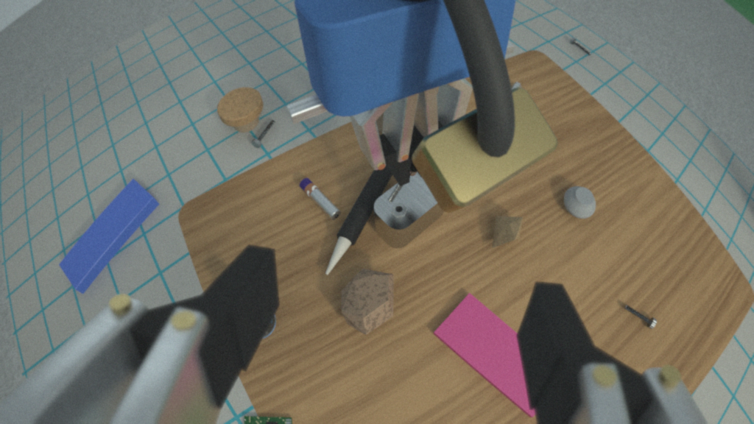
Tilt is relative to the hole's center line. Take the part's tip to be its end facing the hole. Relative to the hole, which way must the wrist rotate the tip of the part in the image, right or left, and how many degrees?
Right, 24 degrees

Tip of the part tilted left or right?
Left

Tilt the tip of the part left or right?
Right

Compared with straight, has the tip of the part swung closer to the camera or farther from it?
closer

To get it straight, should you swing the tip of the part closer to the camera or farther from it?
farther

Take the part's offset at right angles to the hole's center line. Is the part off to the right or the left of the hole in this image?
The left

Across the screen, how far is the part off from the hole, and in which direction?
6.5 mm to the left

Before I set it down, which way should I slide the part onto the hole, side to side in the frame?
Right
